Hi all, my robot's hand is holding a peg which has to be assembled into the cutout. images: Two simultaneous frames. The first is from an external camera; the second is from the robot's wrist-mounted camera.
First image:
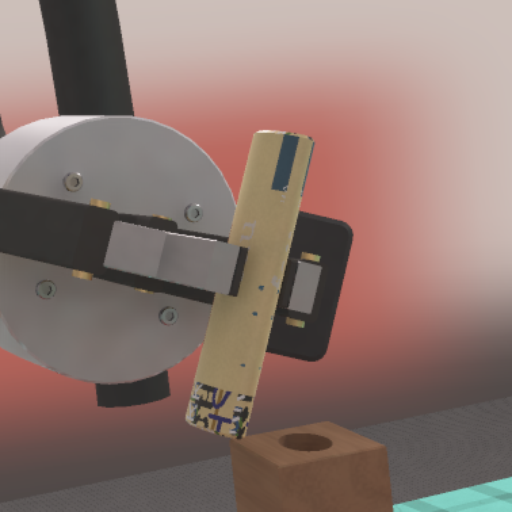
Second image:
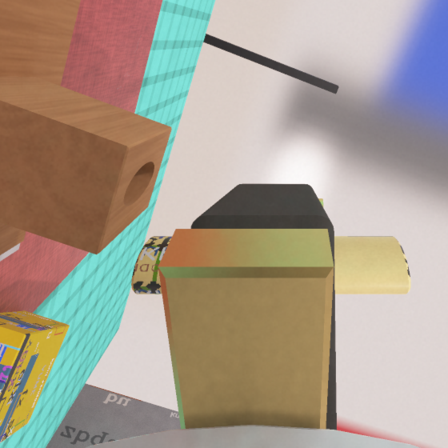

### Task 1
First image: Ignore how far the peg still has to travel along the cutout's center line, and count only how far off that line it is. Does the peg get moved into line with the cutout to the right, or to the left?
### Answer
right

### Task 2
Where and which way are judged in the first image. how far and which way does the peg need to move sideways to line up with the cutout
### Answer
19.1 mm right

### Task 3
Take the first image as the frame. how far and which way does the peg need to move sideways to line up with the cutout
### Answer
19.1 mm right

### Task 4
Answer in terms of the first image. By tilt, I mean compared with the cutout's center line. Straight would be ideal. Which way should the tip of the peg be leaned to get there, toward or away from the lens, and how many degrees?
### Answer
Away from the lens, 6.3°

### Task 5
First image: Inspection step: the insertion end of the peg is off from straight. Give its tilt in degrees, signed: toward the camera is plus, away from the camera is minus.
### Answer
6.3°

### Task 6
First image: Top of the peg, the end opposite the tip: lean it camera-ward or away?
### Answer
Camera-ward

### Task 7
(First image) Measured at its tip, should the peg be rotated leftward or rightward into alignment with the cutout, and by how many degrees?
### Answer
Rightward, 19.7°

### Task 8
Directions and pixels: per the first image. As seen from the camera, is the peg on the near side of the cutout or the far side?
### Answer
near

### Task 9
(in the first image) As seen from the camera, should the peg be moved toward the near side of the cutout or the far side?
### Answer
far

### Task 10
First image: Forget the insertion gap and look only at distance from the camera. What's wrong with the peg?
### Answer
Too close to the camera.
